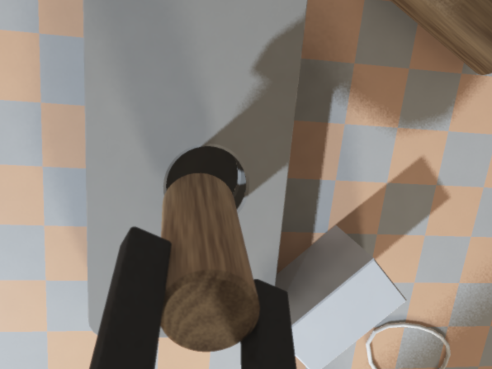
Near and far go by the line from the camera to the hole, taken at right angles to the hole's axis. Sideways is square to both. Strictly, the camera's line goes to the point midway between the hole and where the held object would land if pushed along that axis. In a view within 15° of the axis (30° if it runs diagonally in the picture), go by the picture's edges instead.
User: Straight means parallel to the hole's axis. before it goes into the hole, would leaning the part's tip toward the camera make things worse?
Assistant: yes
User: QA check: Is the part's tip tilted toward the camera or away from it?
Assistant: The tip is tilted 6° toward the camera.
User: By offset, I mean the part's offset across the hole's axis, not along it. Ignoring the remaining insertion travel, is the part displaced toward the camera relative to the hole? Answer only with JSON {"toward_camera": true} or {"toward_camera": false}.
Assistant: {"toward_camera": false}
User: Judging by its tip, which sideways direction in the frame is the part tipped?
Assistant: Right
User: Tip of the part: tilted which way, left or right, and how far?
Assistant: 8° to the right
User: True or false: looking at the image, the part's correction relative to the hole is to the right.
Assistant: True
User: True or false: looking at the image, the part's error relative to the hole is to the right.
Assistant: False
